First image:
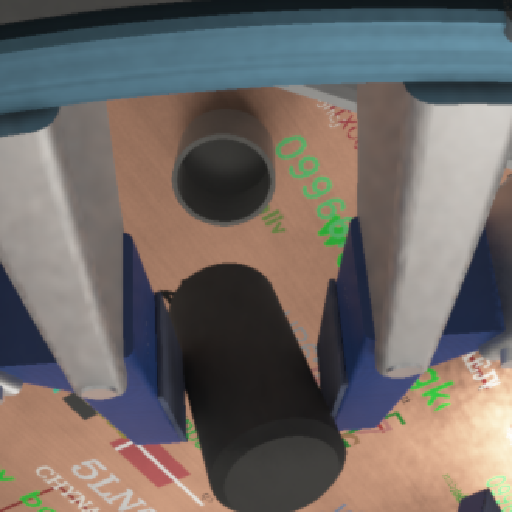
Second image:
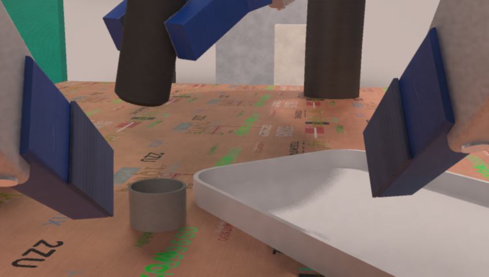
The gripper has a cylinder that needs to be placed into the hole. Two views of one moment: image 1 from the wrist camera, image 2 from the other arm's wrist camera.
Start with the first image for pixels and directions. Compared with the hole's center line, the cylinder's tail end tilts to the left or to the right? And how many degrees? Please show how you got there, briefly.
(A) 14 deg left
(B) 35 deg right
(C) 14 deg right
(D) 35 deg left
Tip at (221, 304)
50 mm back along its center line: (280, 474)
If it were straight, that would be at (209, 485)
The difference has a component of 70.6 px to the right
At about 6.03 px/mm, that's 70.6 / 6.03 = 11.7 mm
Its tail end leans asin(11.7 / 50) = 14° that way, so its tip points to the left
Answer: C
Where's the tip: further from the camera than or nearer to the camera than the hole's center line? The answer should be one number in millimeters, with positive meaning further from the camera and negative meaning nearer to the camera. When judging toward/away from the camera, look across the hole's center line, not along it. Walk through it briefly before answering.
The first image: tip at (221, 304), hole at (223, 181)
The second image: tip at (141, 99), hole at (157, 185)
Let g be the gap along the axis, d the offset away from the first image's camera, and s the offset to the right in the first image
s ≈ 1.7 mm
In the first image it looks 26.5 mm out along the axis: 0.45 g + 0.89 d - 0.01 s = 26.5
In the second image it looks 37.8 mm out along the axis: 0.96 g - 0.17 d - 0.22 s = 37.8
Solving: g = 41.3 mm, d = 8.9 mm
Answer: 8.9
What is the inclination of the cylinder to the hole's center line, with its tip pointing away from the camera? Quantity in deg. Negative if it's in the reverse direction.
3
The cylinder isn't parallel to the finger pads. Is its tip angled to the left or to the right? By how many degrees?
11 deg left
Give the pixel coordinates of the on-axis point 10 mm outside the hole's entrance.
(221, 199)
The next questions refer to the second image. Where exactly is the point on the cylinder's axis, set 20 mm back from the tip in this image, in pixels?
(148, 54)
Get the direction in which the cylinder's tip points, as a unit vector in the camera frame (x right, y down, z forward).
[-0.21, 0.92, 0.32]
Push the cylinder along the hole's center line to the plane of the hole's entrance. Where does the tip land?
(143, 190)
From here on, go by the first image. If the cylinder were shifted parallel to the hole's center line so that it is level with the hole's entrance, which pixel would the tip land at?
(227, 211)
